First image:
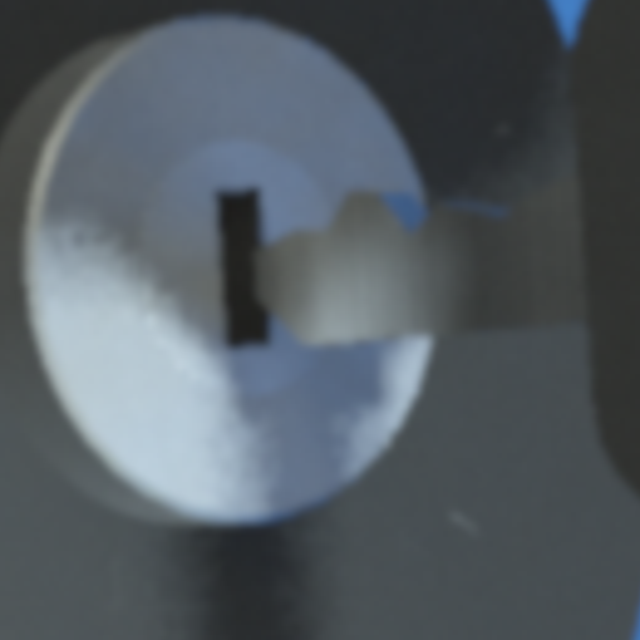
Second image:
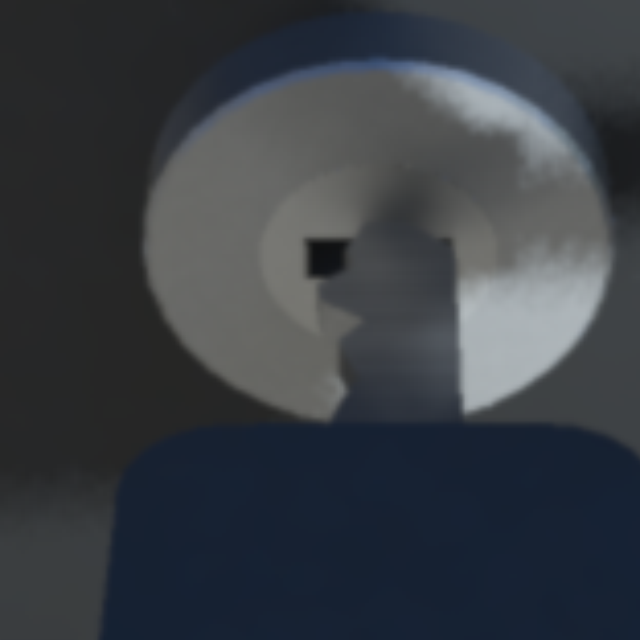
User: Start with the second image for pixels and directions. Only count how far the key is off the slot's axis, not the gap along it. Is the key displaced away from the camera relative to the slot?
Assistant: No
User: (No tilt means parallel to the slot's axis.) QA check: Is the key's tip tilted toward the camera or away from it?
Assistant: The tip is tilted 6° away from the camera.
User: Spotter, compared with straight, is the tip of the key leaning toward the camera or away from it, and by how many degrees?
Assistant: Away from the camera, 6°
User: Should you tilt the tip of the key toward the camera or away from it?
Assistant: toward
